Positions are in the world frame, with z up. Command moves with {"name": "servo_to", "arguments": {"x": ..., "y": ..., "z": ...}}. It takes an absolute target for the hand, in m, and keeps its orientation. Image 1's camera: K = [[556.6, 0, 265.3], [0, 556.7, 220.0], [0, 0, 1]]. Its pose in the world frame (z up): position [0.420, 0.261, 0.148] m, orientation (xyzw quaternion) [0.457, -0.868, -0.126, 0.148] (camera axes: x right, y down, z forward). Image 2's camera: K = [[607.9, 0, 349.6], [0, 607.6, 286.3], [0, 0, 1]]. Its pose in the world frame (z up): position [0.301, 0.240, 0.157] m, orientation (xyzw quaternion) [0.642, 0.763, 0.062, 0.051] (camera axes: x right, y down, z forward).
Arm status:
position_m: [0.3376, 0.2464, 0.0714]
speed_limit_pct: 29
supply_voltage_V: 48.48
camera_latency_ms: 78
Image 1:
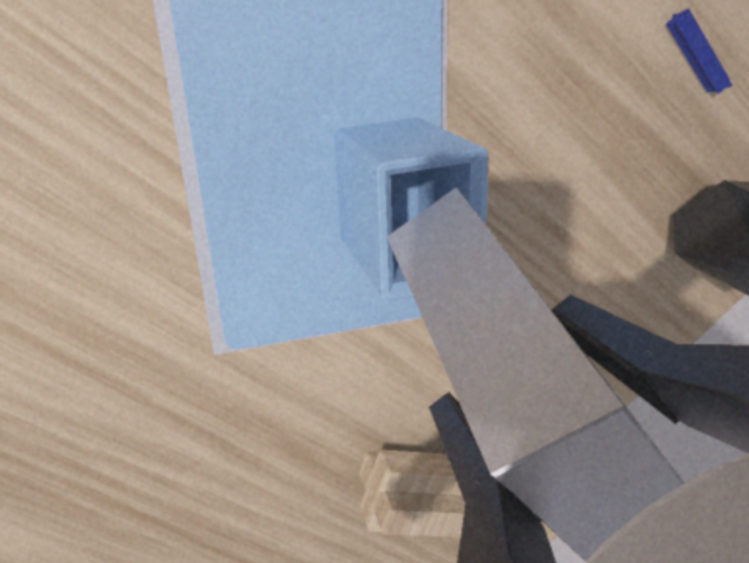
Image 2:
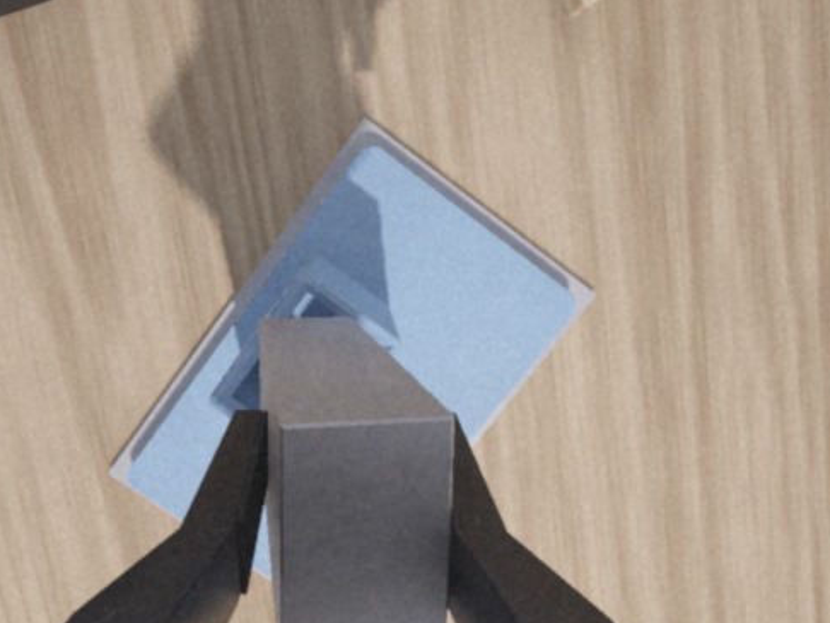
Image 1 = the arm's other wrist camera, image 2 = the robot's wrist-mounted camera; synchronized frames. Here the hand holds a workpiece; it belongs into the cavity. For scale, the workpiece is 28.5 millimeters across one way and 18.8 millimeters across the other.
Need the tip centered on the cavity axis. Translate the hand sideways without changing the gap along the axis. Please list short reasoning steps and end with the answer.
Now at [0.3376, 0.2464, 0.0714]
Move by [0.0013, -0.0008, 0.0000]
x: 0.3376 + 0.0013 = 0.3389
y: 0.2464 - 0.0008 = 0.2456
z: 0.0714 + 0.0000 = 0.0714
=> {"name": "servo_to", "arguments": {"x": 0.3389, "y": 0.2456, "z": 0.0714}}
